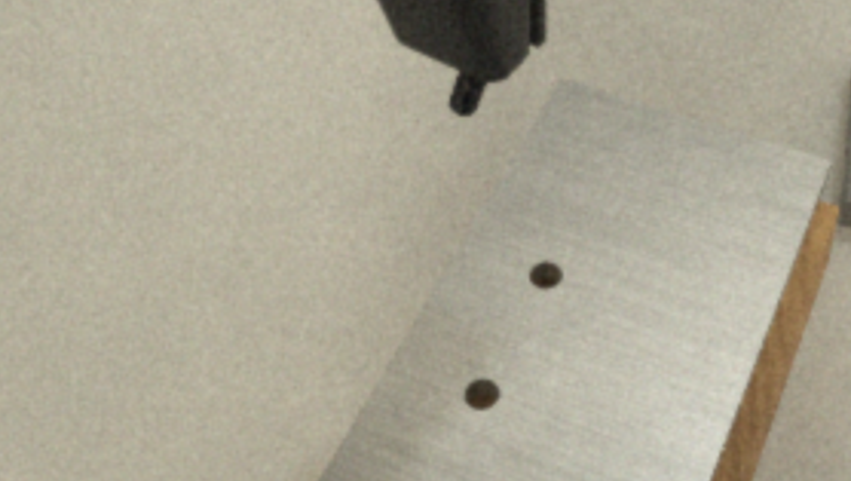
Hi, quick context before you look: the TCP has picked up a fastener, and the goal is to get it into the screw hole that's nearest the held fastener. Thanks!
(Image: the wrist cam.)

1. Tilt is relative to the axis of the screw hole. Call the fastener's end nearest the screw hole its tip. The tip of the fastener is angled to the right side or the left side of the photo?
It is angled to the left side.
